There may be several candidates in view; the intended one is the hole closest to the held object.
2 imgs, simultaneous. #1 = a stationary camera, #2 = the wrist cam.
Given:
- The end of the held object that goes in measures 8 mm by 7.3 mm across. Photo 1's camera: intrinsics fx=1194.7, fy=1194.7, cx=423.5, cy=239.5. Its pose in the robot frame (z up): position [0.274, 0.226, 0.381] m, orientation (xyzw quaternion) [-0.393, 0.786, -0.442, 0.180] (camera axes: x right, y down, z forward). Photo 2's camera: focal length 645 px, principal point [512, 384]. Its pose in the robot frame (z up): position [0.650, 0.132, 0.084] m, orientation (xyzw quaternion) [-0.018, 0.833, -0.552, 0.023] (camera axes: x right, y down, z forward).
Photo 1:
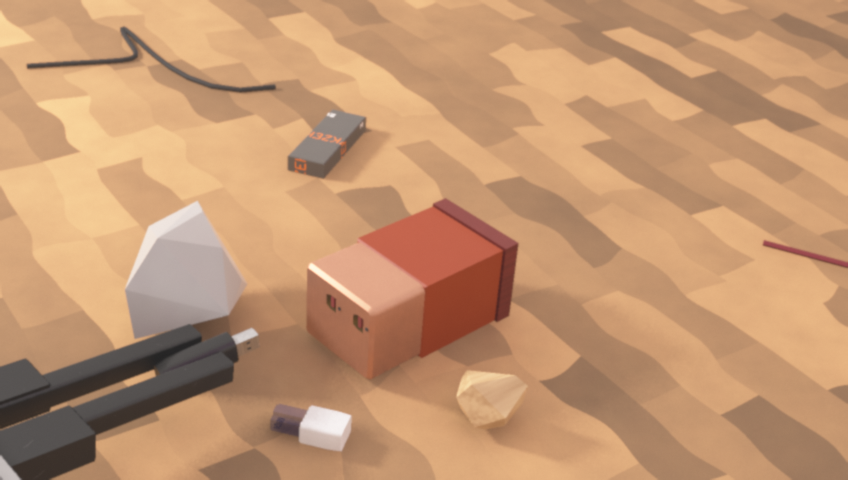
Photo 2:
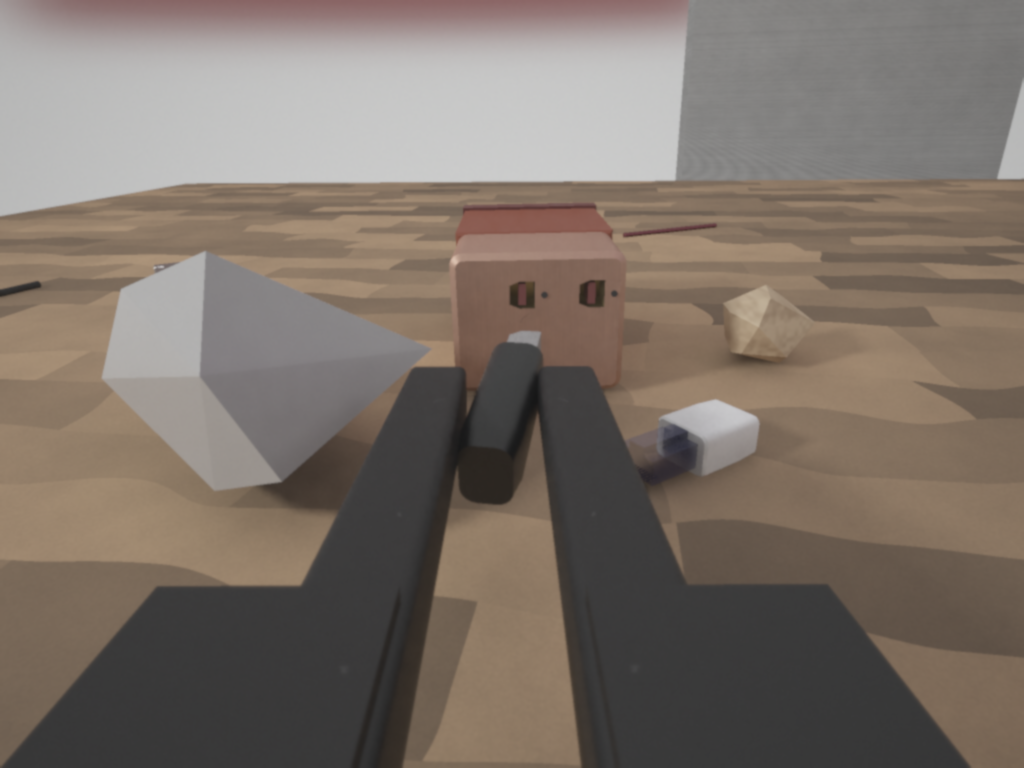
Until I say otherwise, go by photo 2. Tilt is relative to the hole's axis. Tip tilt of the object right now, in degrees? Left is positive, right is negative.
-9.6°
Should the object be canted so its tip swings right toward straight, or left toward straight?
Left
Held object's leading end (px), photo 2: [525, 345]
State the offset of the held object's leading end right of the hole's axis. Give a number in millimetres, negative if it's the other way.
0
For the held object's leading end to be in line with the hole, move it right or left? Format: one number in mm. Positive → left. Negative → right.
0
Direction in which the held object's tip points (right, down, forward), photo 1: [0.84, -0.35, 0.41]
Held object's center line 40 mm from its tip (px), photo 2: [495, 445]
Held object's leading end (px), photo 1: [256, 336]
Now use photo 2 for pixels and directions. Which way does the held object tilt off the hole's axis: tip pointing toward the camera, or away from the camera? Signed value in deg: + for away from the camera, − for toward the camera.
-6.8
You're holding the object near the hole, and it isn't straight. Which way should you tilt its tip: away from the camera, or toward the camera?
away
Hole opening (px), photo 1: [331, 302]
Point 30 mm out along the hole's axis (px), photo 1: [281, 324]
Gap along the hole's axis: 45 mm
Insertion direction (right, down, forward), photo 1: [0.74, -0.33, 0.59]
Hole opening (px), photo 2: [522, 295]
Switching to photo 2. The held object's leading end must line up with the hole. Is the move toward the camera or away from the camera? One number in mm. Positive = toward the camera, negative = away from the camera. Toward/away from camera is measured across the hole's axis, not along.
0
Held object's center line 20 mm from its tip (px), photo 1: [217, 353]
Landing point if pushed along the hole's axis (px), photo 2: [522, 295]
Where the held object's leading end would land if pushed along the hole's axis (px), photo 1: [331, 302]
